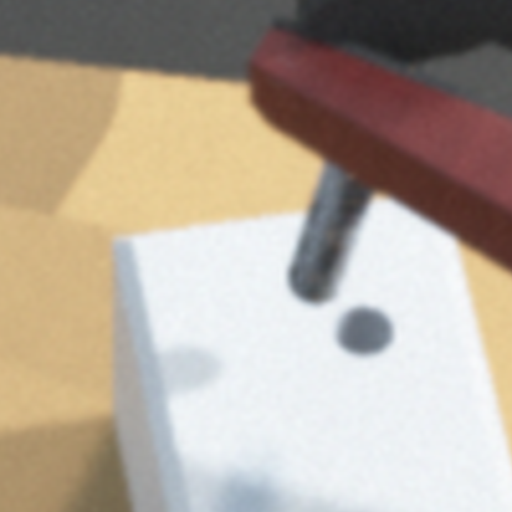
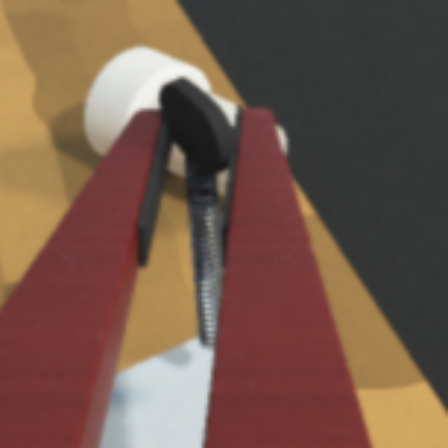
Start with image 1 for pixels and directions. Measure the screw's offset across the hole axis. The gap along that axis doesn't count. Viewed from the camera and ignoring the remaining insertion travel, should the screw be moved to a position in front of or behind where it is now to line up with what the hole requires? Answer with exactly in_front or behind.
behind
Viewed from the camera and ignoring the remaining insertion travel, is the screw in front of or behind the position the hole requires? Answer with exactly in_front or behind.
in_front
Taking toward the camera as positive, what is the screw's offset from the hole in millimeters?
1.6 mm
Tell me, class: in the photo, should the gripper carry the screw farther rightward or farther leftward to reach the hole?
It should carry it farther rightward.
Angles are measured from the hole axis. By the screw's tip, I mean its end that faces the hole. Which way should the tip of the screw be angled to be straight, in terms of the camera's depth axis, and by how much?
Toward the camera, 5°
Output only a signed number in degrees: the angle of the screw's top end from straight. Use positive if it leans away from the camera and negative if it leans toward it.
-5
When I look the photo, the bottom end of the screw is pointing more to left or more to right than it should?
left
